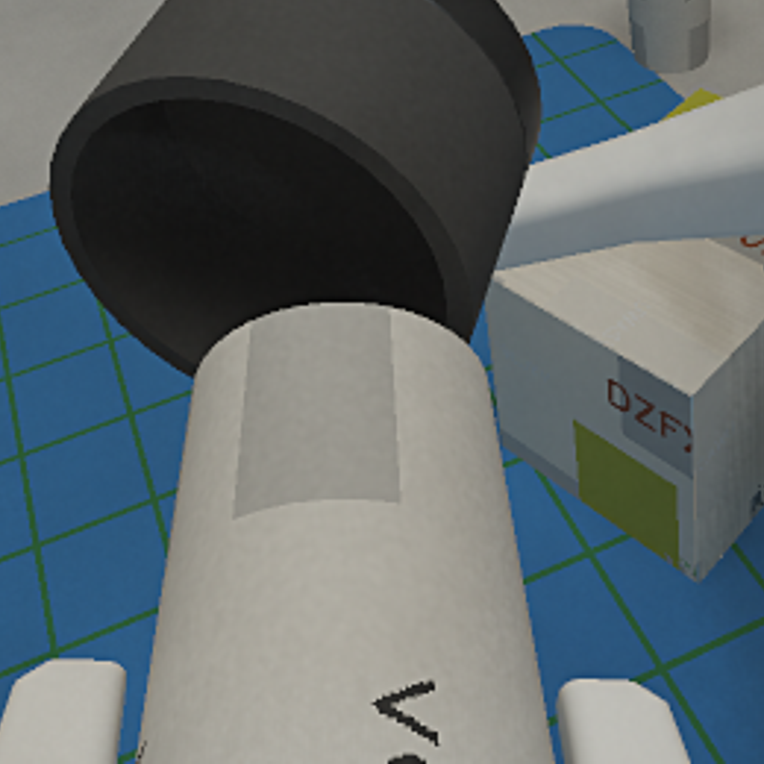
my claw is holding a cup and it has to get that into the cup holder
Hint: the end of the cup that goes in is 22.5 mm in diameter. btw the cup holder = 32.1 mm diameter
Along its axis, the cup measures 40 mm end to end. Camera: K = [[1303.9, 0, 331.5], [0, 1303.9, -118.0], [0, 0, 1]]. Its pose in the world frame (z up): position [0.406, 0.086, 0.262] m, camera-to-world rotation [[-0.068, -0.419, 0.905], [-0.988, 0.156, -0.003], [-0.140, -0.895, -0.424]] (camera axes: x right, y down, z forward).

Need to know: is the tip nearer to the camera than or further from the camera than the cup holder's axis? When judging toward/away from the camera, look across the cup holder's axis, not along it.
further
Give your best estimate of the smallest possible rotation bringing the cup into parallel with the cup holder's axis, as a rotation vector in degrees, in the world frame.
[3, 5, -20]
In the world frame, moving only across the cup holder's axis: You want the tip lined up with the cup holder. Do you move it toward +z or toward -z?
+z
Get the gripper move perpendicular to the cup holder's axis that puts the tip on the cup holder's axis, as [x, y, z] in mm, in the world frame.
[3.2, 7.8, 7.3]
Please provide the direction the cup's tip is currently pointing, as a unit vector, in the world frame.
[0.99, -0.08, 0.15]
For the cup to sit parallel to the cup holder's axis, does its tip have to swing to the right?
yes
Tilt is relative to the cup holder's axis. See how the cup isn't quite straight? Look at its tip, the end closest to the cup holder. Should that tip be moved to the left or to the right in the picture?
Right
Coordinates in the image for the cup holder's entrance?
[250, 260]
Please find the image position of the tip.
[340, 398]
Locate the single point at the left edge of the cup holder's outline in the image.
[74, 167]
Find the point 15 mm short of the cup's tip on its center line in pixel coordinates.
[343, 599]
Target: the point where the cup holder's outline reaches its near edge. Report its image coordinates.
[306, 129]
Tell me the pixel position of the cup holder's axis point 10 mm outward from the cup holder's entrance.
[196, 360]
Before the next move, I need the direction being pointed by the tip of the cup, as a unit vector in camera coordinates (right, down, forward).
[0.00, -0.56, 0.83]
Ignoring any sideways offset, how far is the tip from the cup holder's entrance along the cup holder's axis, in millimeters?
5.4 mm
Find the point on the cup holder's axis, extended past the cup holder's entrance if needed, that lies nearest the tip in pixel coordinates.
[222, 312]
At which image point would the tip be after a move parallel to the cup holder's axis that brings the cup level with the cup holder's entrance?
[364, 343]
